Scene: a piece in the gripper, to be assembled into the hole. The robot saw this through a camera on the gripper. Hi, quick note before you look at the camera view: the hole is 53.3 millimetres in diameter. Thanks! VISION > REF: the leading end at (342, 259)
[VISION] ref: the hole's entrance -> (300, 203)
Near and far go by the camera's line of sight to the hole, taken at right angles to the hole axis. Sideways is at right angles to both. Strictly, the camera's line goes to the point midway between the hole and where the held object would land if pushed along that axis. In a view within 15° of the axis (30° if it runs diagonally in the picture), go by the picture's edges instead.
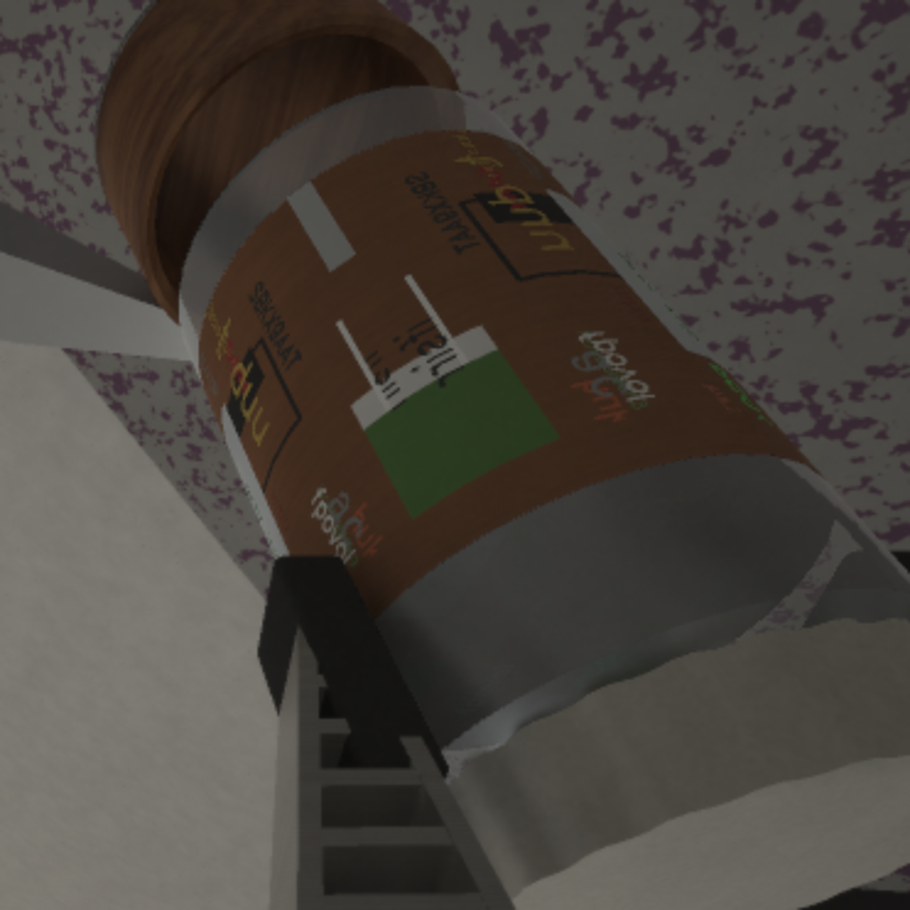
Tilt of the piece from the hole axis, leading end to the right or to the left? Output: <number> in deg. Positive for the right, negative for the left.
4

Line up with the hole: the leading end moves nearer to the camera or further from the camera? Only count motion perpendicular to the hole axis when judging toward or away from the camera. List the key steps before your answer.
Leading end at (342, 259), hole at (300, 203)
Gap along the axis ≈ 35.0 mm
Pushed straight in, it lands at (267, 162)
Its miss has a component of 52.9 px nearer to the camera
Scale that way ≈ 4.8 px/mm
Offset = 52.9 / 4.8 = 11.0 mm
=> Further

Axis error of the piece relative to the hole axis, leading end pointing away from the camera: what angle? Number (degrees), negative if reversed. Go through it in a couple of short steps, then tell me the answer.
If it were straight, the piece would be seen about 38° from end-on
It's seen about 42° from end-on
Its rear end leans 42 - 38 = 4° further from the camera, so its leading end points nearer to the camera
=> -4

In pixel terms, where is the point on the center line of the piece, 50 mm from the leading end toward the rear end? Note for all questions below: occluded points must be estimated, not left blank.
(485, 493)

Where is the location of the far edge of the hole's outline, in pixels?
(369, 292)

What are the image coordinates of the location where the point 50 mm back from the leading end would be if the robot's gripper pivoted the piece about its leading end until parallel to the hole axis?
(499, 462)
